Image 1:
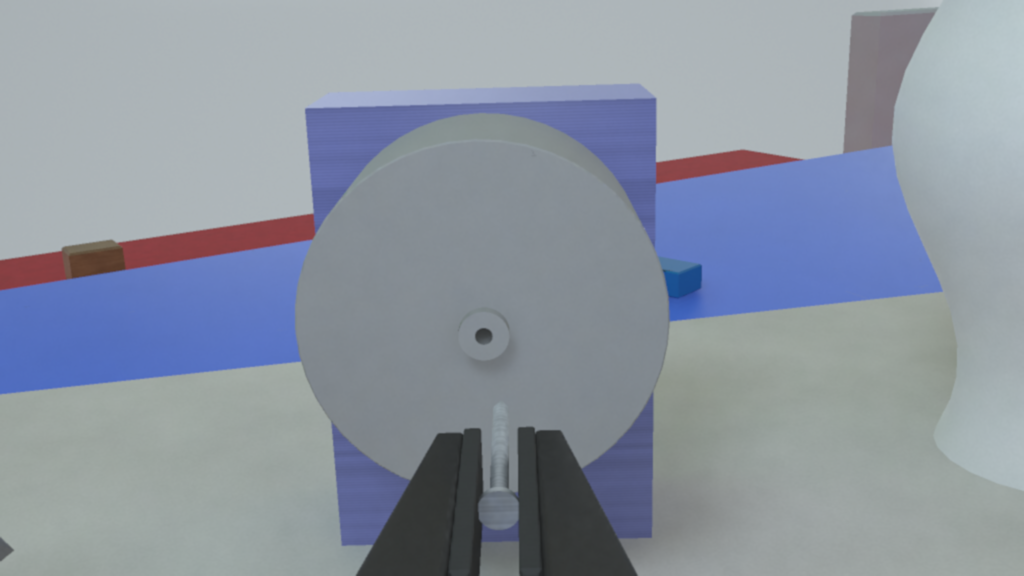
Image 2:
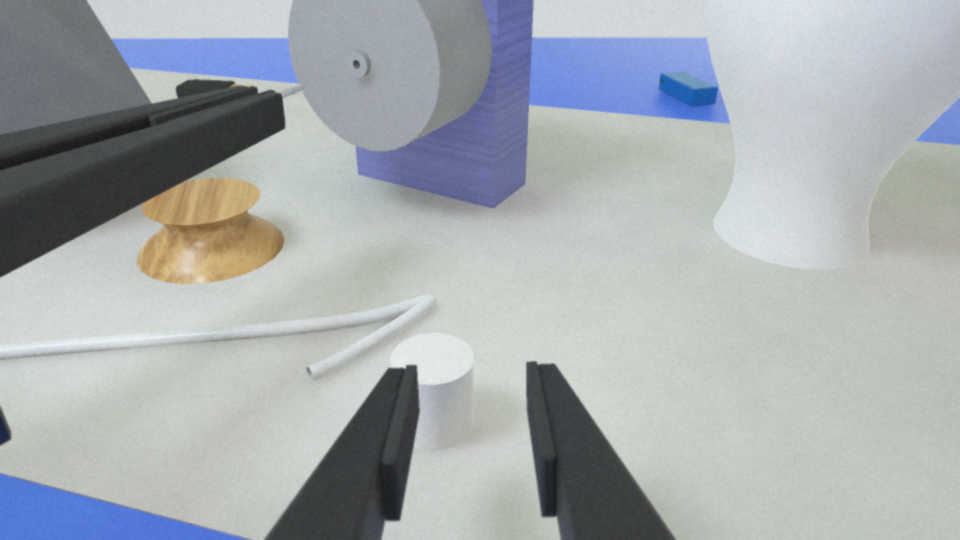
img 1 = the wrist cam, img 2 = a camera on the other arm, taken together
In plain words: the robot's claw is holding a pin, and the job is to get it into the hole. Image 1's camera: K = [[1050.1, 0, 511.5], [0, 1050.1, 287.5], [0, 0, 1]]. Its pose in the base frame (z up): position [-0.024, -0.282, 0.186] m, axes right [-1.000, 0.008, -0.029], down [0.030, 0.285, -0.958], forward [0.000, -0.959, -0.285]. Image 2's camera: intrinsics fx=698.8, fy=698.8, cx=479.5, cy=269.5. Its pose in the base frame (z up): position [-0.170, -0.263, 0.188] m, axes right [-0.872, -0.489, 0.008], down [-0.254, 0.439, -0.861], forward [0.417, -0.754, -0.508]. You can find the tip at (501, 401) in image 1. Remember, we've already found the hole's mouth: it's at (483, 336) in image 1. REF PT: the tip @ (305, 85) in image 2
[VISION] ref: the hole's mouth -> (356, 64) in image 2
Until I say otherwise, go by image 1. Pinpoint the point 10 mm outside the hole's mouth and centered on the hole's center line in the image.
(482, 357)
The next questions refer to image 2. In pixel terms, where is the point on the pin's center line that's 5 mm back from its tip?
(293, 90)
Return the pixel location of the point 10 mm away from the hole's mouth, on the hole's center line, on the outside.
(336, 71)
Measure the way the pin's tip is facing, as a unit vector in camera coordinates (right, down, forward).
[0.49, -0.44, 0.75]
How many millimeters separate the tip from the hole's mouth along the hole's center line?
28 mm
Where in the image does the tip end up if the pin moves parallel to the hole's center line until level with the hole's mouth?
(364, 65)
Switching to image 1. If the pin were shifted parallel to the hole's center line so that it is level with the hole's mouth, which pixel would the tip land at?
(502, 335)
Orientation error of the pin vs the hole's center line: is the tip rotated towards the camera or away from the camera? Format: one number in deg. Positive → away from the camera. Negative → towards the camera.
-0.3
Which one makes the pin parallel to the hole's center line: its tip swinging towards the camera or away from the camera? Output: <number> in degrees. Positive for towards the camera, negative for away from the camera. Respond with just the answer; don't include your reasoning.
-0.3
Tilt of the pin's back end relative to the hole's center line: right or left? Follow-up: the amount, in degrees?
Right, 0.1 deg
